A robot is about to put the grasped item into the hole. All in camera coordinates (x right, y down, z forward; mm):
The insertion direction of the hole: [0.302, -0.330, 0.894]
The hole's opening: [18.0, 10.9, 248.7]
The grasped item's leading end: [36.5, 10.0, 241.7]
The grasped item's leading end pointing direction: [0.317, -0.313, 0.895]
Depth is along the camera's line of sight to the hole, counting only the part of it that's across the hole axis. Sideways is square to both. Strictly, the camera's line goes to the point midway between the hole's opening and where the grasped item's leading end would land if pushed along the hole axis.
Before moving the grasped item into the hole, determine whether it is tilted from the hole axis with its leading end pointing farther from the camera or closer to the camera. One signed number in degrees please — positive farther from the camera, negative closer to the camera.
0

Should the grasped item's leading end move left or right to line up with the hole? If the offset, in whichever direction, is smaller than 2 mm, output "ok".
left

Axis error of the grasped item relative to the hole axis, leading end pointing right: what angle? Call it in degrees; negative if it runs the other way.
1

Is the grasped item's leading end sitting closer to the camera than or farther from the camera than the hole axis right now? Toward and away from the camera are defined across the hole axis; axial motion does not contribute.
closer
